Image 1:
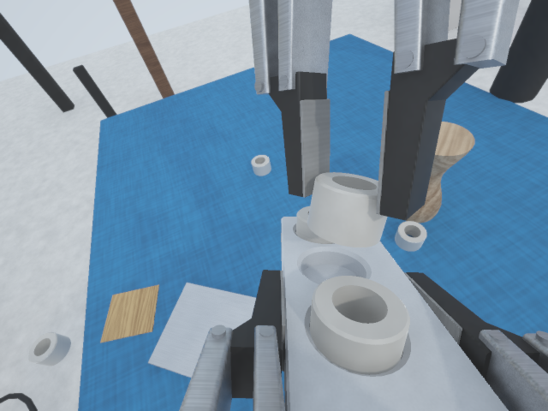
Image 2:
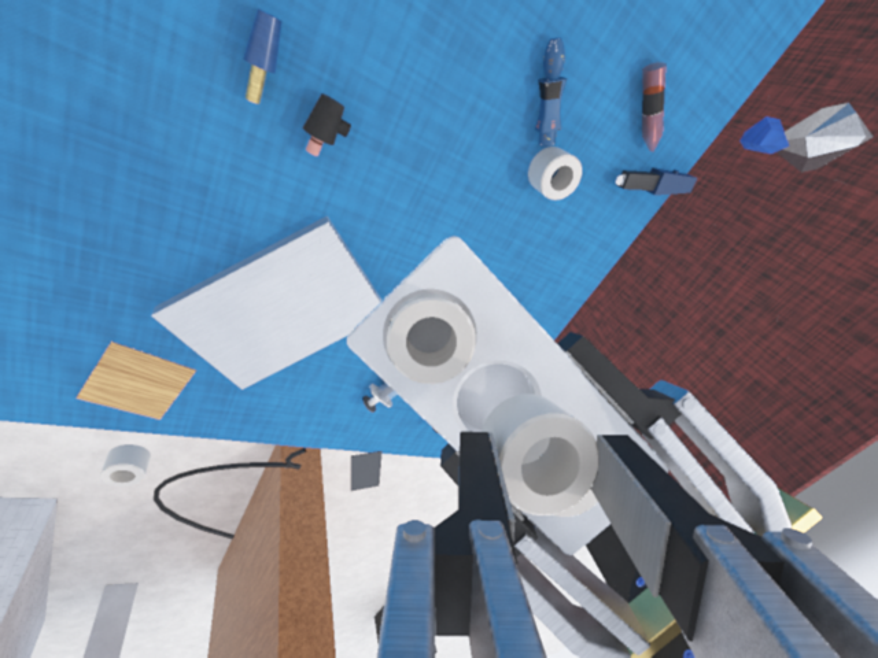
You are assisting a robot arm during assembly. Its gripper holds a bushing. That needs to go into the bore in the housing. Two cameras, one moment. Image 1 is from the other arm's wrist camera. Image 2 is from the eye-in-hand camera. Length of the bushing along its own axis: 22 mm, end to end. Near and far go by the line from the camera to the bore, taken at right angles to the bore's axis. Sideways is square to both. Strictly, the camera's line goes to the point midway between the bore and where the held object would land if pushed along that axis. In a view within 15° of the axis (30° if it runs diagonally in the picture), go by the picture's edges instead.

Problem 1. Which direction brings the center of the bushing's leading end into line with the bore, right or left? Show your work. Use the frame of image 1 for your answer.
Leading end at (342, 228), bore at (333, 264)
Gap along the axis ≈ 23.7 mm
Pushed straight in, it lands at (337, 272)
Its miss has a component of 5.3 px right
Scale that way ≈ 2.09 px/mm
Offset = 5.3 / 2.09 = 2.5 mm
Answer: left

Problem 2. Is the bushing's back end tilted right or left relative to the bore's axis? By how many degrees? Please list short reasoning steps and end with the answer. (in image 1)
Leading end at (342, 228)
20 mm back along its center line: (353, 186)
If it were straight, that would be at (348, 185)
The difference has a component of 5.2 px right
At about 2.46 px/mm, that's 5.2 / 2.46 = 2.1 mm
Its back end leans asin(2.1 / 20) = 6° that way, so its leading end points left
Answer: 6° right

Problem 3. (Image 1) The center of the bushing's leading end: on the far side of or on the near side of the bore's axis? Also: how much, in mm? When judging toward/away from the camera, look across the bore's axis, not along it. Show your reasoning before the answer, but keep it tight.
Image 1: leading end at (342, 228), bore at (333, 264)
Image 2: leading end at (524, 438), bore at (497, 404)
Let g be the gap along the axis, d the offset away from image 1's camera, and s the offset to the right in image 1
s ≈ 2.5 mm
In image 1 it looks 16.7 mm out along the axis: 0.84 g + 0.55 d - 0.01 s = 16.7
In image 2 it looks 14.9 mm out along the axis: 0.4 g - 0.91 d + 0.02 s = 14.9
Solving: g = 23.8 mm, d = -5.9 mm
Answer: 5.9 mm to the near side
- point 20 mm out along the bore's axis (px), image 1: (337, 229)
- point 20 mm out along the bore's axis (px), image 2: (508, 424)
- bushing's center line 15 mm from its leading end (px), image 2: (541, 457)
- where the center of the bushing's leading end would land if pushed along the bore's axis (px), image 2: (509, 412)

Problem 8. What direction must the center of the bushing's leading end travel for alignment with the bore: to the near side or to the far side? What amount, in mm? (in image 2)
5.8 mm to the near side

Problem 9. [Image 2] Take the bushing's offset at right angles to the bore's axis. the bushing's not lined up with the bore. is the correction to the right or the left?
to the left
